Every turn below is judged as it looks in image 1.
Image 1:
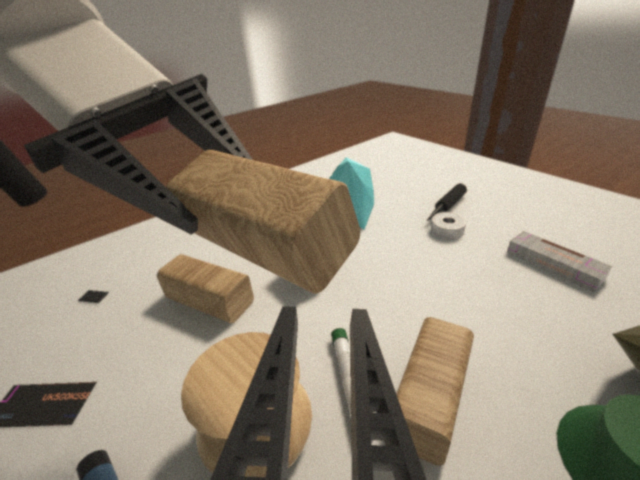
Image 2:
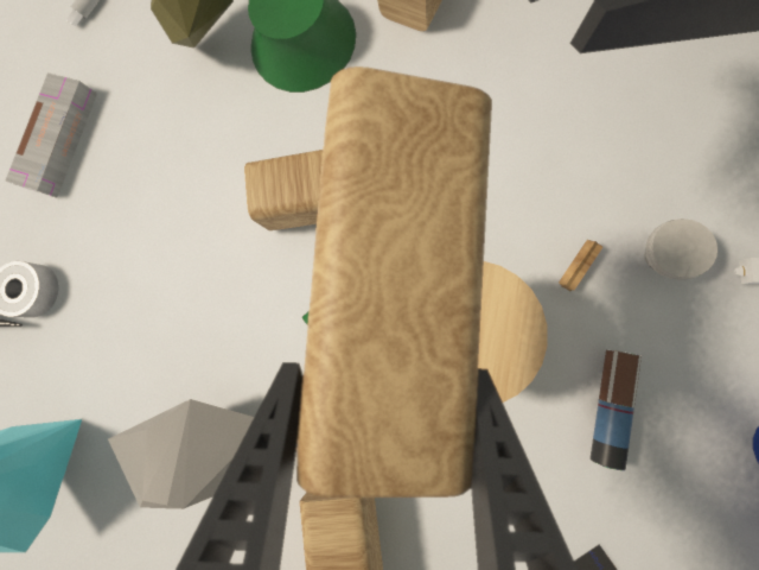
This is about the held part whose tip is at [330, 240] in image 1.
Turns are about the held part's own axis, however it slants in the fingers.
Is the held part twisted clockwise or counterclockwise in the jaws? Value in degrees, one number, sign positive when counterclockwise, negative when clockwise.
12

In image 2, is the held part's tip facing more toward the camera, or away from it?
Away
